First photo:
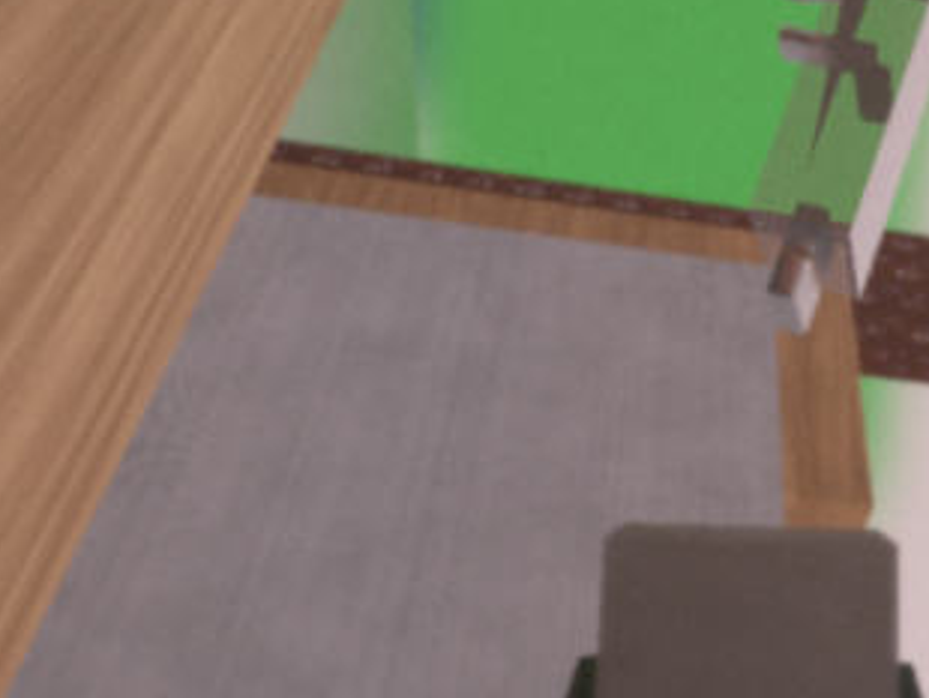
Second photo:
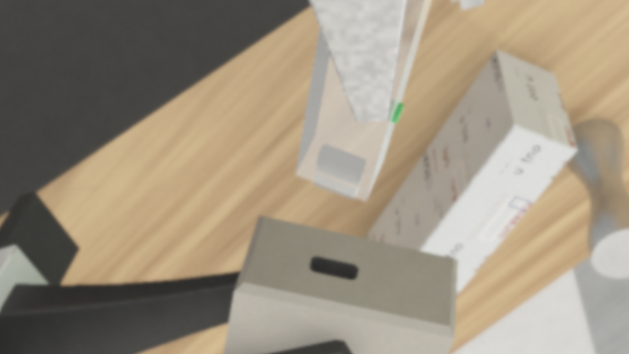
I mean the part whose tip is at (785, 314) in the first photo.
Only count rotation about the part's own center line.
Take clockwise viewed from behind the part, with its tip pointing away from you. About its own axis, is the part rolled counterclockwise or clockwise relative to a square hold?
clockwise

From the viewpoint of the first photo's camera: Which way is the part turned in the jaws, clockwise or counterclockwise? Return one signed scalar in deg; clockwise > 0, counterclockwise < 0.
-13.9

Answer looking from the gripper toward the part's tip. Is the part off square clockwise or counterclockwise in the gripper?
clockwise

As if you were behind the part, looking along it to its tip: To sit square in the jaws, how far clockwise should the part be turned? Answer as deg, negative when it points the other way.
-13.9

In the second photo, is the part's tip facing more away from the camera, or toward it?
away
